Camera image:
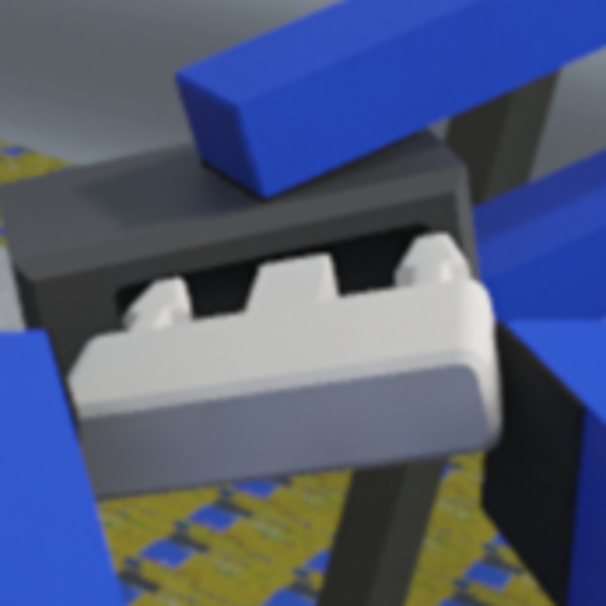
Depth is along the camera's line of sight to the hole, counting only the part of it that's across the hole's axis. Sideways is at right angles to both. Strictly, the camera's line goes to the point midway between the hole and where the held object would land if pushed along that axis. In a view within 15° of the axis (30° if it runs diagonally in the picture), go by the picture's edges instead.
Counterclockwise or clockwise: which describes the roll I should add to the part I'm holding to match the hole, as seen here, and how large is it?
Clockwise, 3°.

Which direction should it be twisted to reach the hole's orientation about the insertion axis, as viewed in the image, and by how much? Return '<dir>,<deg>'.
clockwise,3

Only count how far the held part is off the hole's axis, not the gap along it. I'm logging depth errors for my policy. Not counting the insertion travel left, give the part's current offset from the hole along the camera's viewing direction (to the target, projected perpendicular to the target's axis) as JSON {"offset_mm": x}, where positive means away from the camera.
{"offset_mm": -4}

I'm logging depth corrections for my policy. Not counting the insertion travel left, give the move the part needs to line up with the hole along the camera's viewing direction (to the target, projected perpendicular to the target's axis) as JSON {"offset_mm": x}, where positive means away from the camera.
{"offset_mm": 4}

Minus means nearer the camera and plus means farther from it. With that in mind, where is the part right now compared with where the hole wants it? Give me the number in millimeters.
-4 mm

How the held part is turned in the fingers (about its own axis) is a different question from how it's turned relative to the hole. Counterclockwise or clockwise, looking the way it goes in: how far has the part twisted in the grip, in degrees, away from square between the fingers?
counterclockwise, 14 degrees

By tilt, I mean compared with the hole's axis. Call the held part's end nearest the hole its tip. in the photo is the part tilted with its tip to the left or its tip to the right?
right

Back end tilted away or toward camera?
toward

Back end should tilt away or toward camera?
away

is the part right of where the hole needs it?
yes
